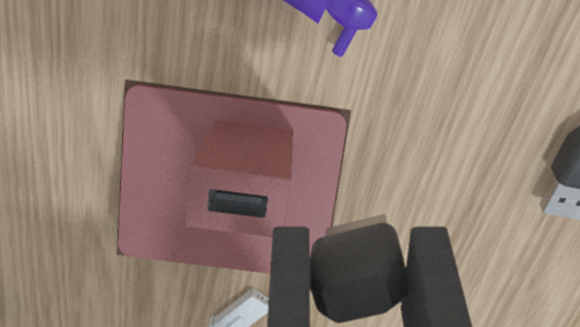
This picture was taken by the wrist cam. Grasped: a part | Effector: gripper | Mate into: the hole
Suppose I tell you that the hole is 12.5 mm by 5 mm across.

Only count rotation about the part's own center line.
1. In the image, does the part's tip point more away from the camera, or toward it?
away

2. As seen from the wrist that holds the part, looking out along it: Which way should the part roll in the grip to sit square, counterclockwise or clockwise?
clockwise
